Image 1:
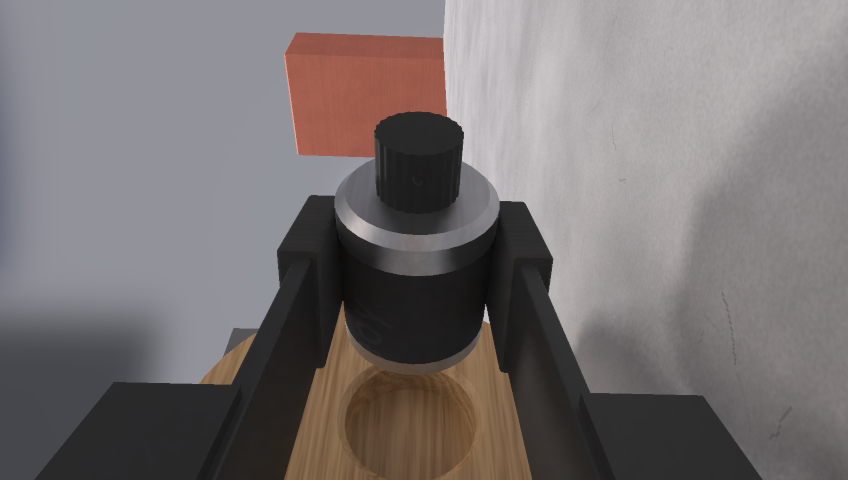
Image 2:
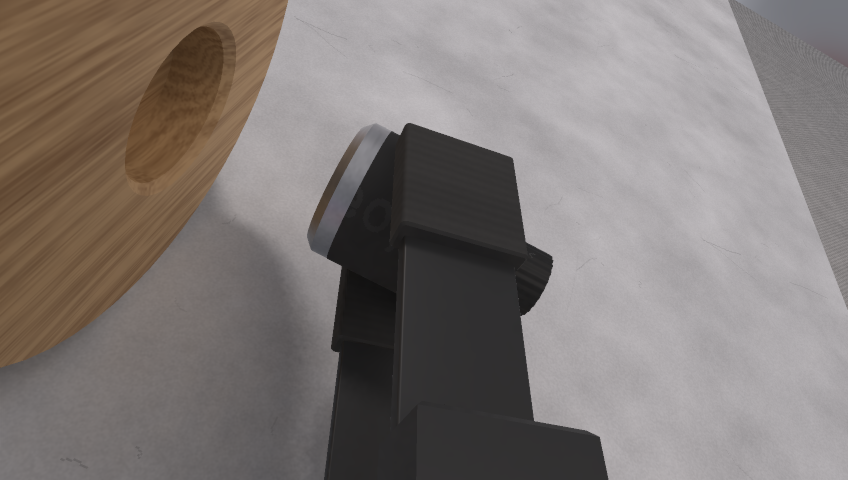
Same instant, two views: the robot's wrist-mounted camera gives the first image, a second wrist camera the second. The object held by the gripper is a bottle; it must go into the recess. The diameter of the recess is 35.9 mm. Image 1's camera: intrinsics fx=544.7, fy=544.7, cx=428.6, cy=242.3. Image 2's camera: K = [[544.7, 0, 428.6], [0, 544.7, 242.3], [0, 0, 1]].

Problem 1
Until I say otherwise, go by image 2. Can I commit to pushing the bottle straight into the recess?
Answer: Yes. It's lined up and straight, so guide it straight in.
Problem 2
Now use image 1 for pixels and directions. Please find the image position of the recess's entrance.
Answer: (411, 414)
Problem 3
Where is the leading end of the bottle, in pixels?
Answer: (414, 324)
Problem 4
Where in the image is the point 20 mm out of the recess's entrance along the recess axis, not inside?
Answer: (412, 369)
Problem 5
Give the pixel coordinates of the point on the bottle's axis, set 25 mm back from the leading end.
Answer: (416, 243)
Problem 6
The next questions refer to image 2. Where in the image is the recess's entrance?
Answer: (186, 112)
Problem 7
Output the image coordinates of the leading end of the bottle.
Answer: (336, 183)
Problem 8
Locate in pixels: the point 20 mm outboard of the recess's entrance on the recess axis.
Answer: (272, 156)
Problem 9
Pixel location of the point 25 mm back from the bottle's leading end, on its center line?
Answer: (436, 234)
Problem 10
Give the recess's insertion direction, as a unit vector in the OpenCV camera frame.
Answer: [-0.89, -0.45, -0.10]
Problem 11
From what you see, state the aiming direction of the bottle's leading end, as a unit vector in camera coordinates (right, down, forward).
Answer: [-0.89, -0.46, -0.10]
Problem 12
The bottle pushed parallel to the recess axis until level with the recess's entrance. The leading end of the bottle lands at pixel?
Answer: (191, 108)
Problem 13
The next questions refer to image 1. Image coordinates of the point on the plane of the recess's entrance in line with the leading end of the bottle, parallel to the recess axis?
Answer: (411, 408)
